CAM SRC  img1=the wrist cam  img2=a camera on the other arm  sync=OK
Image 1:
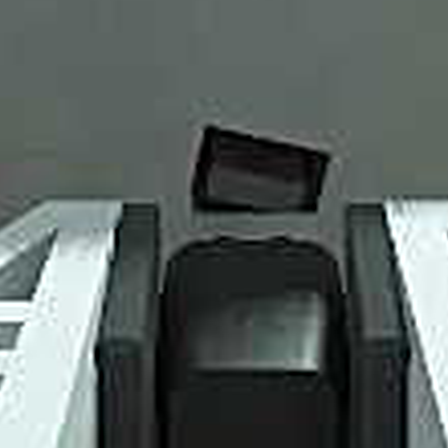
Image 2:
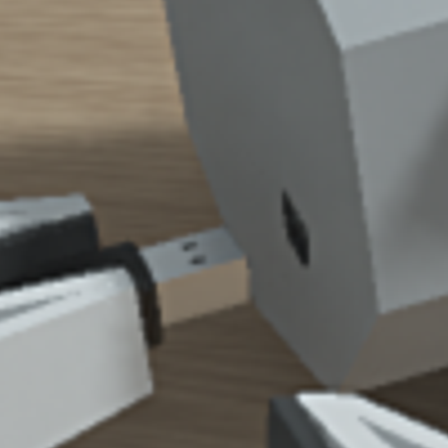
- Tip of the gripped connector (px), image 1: [252, 267]
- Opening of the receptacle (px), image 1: [254, 194]
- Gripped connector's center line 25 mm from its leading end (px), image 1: [252, 418]
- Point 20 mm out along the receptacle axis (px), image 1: [255, 293]
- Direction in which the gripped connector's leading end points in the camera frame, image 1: [0.00, -0.22, 0.98]
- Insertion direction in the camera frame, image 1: [0.00, -0.22, 0.98]
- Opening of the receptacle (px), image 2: [296, 232]
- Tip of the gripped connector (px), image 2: [240, 265]
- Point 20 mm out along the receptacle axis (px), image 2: [143, 276]
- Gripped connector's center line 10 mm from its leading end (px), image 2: [164, 287]
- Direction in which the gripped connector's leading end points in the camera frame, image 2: [0.96, -0.27, 0.06]
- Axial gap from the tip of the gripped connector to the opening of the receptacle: 7.6 mm
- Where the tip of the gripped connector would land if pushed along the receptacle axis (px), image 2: [297, 248]
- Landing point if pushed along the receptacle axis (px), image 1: [252, 231]
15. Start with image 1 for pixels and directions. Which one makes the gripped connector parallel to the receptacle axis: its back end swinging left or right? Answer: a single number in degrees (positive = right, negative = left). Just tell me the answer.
0
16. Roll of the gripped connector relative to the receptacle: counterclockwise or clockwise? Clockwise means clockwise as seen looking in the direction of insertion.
Counterclockwise
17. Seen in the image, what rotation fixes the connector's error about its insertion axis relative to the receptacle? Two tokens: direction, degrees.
clockwise 13
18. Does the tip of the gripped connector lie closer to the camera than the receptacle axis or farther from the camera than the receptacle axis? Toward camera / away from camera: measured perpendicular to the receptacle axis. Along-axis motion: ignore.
Farther
